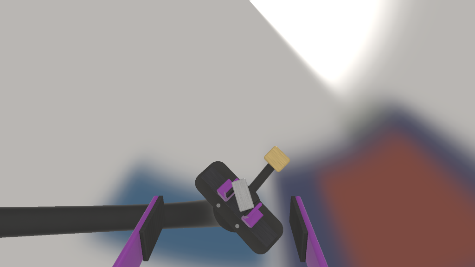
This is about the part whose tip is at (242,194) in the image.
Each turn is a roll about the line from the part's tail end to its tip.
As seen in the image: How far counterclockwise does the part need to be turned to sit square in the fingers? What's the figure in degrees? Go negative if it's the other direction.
27

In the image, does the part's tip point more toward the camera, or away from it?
toward
